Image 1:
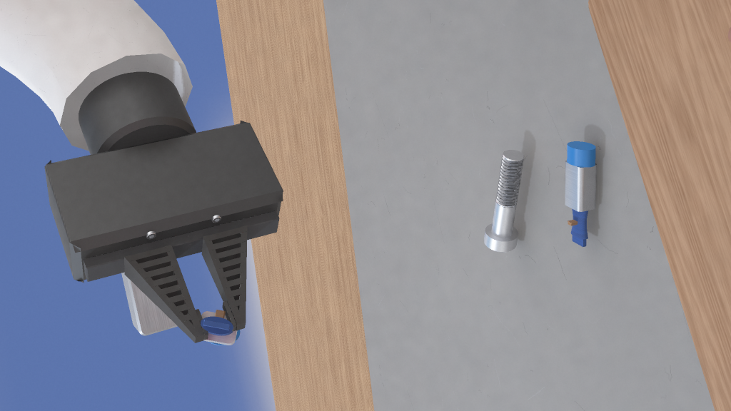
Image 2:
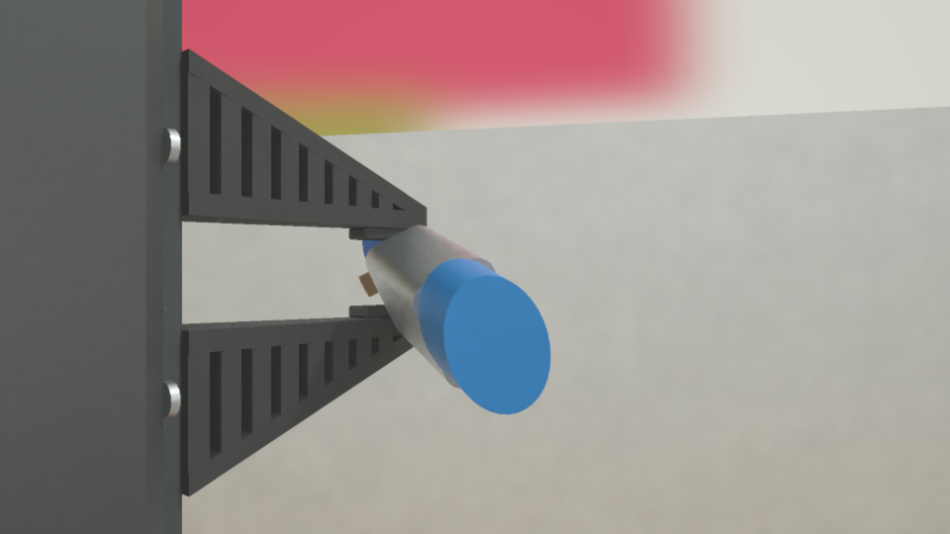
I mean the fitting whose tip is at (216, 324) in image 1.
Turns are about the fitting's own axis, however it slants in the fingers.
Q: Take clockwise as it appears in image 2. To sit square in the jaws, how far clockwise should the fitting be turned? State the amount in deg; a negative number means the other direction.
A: 28
